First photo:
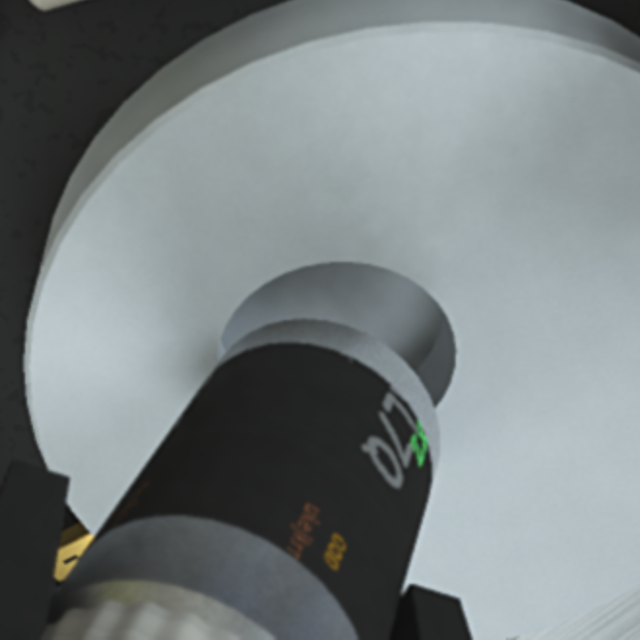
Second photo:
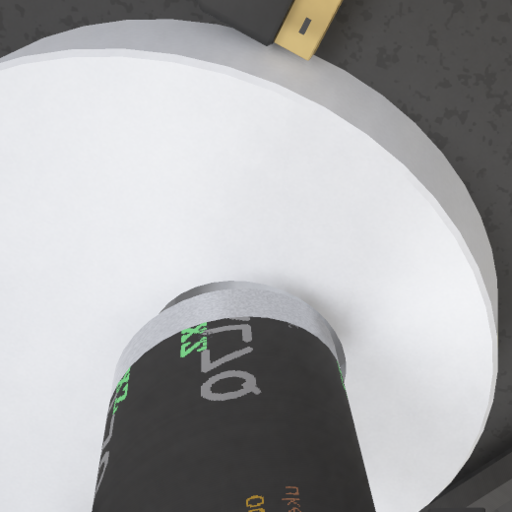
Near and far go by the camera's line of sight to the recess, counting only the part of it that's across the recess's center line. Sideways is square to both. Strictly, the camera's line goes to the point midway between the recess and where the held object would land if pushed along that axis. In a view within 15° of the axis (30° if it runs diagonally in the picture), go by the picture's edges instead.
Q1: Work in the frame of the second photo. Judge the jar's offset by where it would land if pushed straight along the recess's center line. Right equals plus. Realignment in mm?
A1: 2.5 mm
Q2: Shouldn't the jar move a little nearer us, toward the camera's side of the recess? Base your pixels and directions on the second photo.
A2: No
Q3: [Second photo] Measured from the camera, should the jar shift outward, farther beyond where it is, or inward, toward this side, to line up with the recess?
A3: Outward
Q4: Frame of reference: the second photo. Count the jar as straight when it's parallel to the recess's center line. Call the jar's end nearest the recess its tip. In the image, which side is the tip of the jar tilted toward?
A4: Left
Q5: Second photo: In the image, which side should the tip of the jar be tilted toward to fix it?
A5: Right
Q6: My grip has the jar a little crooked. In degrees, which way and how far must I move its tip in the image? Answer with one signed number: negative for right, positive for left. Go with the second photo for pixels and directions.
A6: -18°
